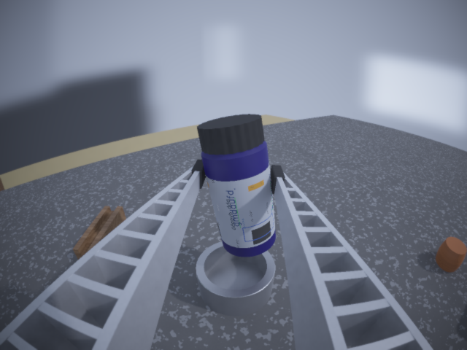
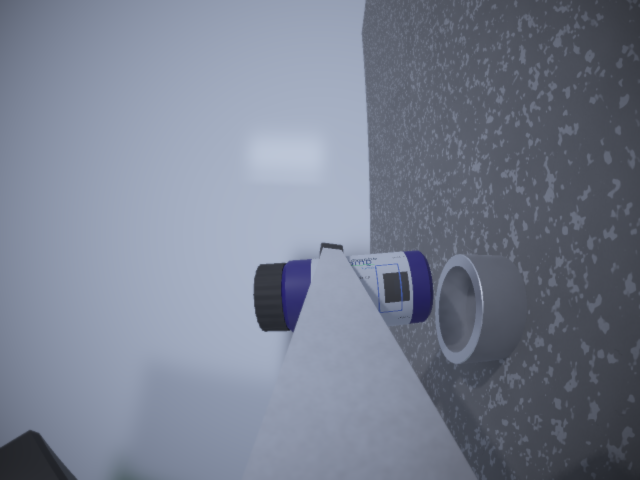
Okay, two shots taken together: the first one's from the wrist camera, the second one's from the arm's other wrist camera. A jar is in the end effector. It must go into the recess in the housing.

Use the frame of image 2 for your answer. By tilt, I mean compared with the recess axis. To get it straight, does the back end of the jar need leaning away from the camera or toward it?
Toward the camera

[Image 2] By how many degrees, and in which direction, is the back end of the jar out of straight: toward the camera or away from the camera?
4.4°, away from the camera

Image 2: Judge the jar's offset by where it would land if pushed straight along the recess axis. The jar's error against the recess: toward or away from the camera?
Away

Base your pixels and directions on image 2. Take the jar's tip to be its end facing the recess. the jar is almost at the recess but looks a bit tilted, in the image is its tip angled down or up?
its tip is angled up.

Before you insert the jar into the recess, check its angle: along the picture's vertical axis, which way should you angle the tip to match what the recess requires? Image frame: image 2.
Down

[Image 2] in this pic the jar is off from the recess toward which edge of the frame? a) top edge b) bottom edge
a

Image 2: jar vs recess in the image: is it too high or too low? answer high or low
high

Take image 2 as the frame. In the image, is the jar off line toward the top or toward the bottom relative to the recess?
Toward the top
